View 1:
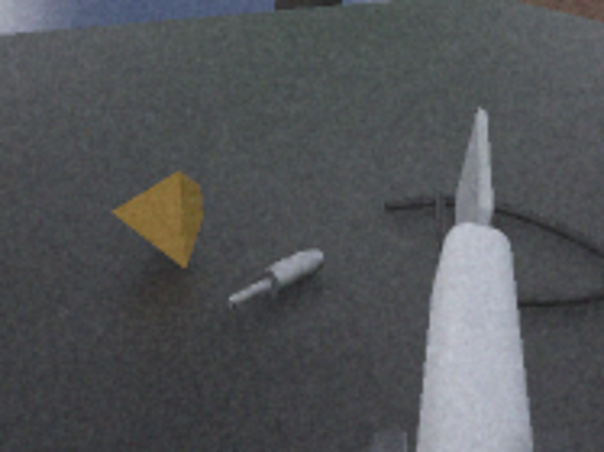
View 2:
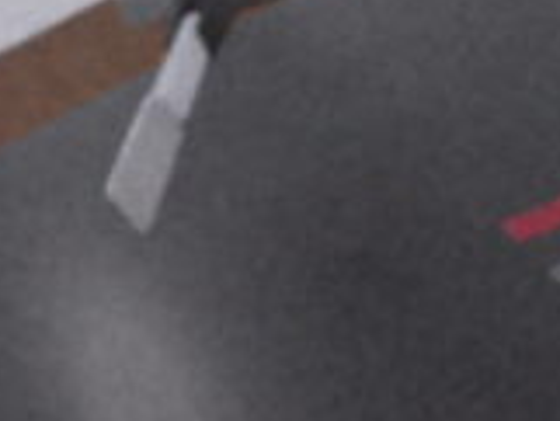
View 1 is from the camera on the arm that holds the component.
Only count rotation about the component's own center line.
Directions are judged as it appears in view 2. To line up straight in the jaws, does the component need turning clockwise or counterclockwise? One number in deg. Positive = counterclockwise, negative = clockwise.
-14.4

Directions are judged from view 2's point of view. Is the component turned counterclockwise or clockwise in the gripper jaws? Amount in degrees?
Counterclockwise, 14.4°

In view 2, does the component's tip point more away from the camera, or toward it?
Toward

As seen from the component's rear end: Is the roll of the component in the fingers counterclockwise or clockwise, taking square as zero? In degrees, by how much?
Clockwise, 14.4°

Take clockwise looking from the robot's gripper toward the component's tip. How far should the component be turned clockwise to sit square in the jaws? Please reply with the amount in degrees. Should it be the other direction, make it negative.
-14.4
